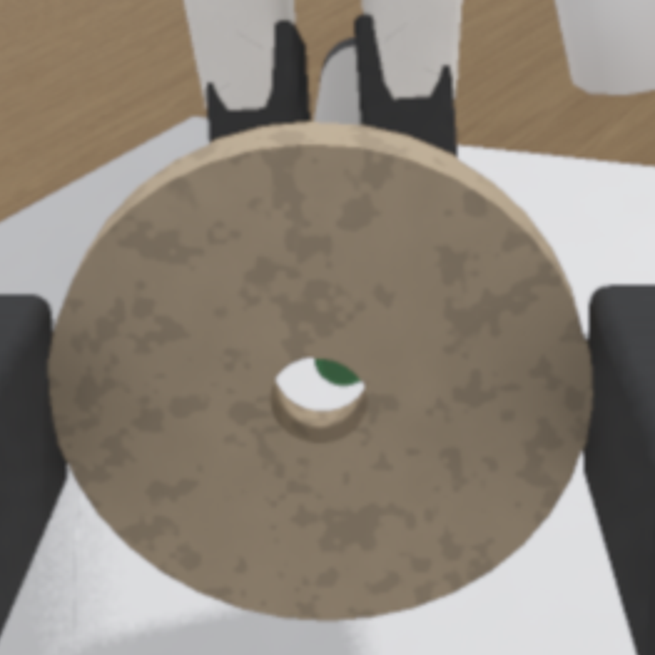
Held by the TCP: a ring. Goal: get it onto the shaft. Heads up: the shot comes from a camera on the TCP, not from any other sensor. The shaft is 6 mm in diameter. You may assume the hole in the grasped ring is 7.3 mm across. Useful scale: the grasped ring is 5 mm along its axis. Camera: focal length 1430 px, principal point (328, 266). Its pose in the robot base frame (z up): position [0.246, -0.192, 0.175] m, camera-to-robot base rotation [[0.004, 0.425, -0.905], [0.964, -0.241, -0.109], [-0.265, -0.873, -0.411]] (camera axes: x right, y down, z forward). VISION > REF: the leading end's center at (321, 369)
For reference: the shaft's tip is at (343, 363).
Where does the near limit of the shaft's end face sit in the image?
(344, 344)
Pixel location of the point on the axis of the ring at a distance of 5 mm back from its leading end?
(318, 401)
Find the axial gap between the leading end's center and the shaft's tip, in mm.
27.6
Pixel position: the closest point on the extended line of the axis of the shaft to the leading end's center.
(335, 508)
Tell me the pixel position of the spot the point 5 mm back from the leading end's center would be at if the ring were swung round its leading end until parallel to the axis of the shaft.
(319, 398)
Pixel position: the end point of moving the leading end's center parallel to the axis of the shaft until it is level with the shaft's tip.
(332, 245)
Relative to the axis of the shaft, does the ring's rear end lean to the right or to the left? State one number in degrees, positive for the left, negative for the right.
0
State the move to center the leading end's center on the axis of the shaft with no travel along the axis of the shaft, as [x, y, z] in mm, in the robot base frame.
[0.8, -2.3, -12.4]
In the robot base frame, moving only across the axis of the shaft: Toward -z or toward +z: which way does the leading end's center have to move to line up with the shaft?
-z
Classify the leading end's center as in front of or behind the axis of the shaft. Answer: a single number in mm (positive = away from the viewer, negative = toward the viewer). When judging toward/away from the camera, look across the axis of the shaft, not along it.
-12.5
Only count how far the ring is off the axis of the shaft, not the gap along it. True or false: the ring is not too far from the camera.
True
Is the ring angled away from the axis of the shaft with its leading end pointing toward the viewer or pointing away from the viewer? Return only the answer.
Toward
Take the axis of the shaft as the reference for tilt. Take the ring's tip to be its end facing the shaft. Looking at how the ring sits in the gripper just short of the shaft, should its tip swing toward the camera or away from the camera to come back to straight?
Its tip should swing 3° away from the camera.
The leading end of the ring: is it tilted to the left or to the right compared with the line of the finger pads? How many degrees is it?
1 deg right
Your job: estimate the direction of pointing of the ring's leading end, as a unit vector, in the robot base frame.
[-1.00, 0.04, -0.03]
